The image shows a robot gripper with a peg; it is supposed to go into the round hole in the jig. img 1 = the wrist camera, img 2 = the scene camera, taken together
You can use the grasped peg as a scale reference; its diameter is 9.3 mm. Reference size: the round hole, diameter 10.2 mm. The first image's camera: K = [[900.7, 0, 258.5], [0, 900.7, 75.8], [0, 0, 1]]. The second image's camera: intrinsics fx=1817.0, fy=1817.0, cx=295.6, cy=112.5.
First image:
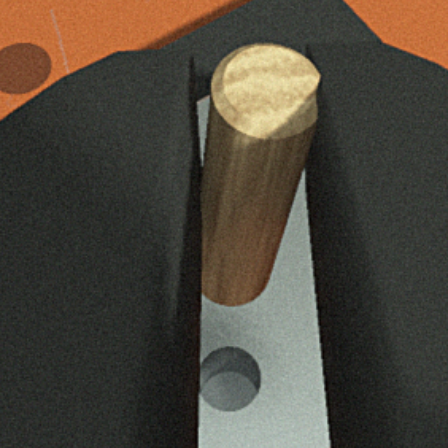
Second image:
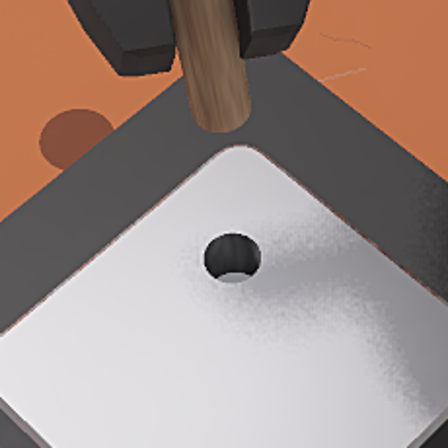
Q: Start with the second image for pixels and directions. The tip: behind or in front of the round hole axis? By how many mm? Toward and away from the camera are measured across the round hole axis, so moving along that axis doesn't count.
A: behind, 0.2 mm
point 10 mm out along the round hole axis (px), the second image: (230, 228)
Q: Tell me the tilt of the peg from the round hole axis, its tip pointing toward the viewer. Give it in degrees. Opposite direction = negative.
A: 0
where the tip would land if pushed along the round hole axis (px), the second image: (232, 257)
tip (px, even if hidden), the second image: (222, 110)
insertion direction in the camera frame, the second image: [0.01, 0.57, 0.82]
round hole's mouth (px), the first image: (229, 378)
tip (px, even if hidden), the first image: (230, 270)
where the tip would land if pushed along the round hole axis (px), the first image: (229, 379)
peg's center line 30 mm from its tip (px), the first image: (257, 142)
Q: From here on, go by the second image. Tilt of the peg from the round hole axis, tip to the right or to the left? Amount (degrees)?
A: right, 4°
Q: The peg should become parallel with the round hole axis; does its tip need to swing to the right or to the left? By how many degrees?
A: left, 4°
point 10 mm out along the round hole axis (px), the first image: (229, 359)
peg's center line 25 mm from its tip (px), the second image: (202, 13)
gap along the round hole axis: 44.7 mm
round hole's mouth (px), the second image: (232, 257)
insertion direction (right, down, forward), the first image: [-0.03, 0.56, 0.83]
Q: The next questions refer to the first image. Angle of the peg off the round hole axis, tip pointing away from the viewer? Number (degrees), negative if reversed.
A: 0
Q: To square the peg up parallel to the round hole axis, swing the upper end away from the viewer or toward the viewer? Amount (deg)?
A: 0°
